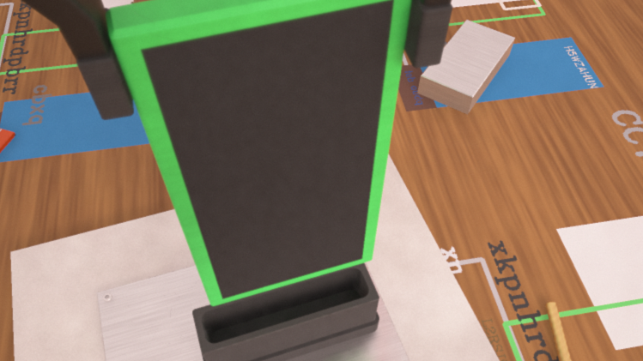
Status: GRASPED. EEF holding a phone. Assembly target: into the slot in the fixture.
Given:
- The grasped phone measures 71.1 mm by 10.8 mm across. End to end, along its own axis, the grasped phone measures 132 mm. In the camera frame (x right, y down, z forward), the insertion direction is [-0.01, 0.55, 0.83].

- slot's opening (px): (286, 304)
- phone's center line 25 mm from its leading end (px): (288, 242)
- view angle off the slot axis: 26°
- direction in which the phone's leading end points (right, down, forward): [-0.01, 0.55, 0.83]
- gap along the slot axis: 21 mm
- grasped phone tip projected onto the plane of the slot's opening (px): (293, 296)

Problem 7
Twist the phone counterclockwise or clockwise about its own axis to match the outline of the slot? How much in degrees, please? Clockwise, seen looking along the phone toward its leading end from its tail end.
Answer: 0°

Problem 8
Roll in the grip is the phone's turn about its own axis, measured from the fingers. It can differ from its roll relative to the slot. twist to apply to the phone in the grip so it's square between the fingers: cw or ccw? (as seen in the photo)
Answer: cw

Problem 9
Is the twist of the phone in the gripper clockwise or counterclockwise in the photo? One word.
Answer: counterclockwise

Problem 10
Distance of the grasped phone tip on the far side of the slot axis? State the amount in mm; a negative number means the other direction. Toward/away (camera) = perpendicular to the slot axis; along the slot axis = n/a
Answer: +4

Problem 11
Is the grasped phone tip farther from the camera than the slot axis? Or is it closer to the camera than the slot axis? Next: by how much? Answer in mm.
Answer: 4 mm farther

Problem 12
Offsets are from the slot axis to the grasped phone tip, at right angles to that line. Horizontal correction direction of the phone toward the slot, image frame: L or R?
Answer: L

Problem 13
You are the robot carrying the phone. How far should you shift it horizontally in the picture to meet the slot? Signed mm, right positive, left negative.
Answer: -3 mm
